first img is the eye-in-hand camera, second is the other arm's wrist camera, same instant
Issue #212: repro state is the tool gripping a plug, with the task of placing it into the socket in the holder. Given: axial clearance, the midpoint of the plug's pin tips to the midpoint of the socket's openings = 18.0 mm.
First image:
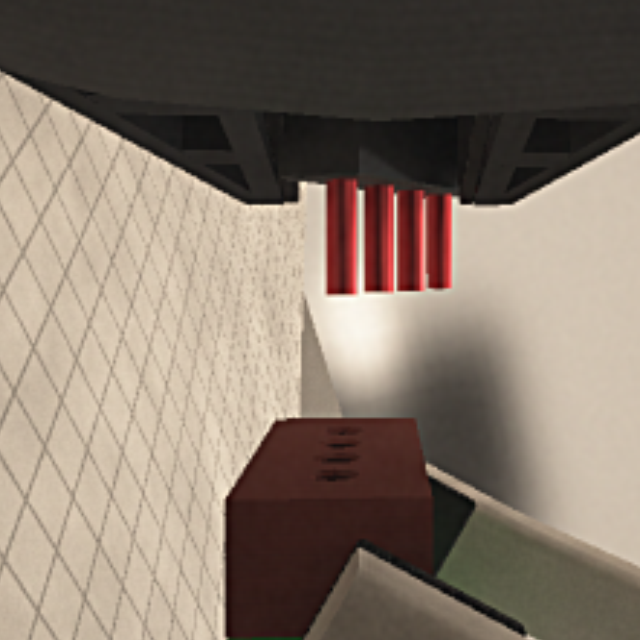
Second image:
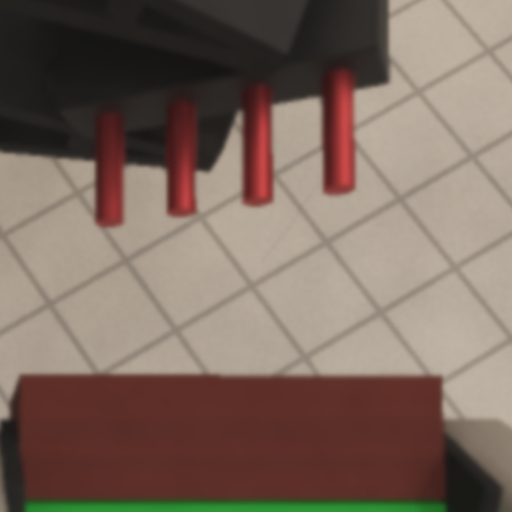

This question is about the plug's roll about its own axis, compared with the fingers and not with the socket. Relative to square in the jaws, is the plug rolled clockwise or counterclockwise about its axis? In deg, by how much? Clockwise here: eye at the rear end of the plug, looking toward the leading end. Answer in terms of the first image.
clockwise, 28°

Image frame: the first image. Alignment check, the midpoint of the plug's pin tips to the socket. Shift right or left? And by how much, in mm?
left, 6.3 mm

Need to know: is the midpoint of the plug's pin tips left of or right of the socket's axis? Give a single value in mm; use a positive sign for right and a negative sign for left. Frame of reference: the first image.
6.3

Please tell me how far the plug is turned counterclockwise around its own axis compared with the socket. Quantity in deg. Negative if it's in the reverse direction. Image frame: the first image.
-28
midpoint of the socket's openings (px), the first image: (339, 450)
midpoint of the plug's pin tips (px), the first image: (395, 291)
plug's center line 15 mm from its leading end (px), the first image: (395, 158)
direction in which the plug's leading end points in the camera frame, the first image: [0.00, 1.00, 0.03]
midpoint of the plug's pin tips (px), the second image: (219, 207)
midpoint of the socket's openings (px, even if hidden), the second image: (210, 389)
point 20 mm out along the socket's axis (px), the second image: (208, 208)
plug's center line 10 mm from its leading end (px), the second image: (218, 113)
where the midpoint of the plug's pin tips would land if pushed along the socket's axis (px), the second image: (221, 379)
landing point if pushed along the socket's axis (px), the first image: (395, 450)

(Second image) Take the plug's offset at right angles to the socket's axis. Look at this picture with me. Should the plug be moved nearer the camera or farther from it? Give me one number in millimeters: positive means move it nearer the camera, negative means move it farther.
-6.2 mm
